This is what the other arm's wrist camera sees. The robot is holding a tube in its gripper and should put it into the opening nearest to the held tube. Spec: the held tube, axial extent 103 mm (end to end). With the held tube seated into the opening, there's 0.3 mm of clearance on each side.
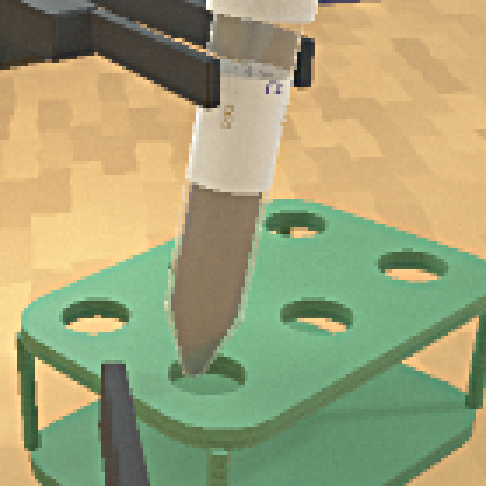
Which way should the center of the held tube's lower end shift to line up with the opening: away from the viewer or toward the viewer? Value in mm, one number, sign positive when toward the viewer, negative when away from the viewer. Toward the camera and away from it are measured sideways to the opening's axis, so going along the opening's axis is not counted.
-4

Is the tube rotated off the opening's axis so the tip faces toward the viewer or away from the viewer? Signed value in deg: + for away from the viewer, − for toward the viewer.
-6

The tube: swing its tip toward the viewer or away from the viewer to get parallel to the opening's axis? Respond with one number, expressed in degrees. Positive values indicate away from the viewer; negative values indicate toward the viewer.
+6

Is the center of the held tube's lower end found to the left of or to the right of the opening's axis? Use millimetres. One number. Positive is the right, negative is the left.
-4

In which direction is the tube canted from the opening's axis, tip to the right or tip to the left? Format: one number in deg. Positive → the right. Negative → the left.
-8

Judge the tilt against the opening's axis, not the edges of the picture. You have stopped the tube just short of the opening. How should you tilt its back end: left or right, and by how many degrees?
Left, 8°
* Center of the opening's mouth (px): (207, 373)
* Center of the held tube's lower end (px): (191, 374)
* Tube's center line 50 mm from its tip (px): (227, 184)
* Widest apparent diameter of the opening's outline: 79 px
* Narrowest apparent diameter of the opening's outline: 41 px
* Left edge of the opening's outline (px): (167, 372)
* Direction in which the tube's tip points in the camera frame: [-0.08, 0.90, 0.43]
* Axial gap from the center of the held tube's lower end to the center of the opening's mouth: 2 mm
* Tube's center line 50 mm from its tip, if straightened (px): (194, 190)
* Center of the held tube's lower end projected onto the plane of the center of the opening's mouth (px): (191, 381)
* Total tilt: 10°
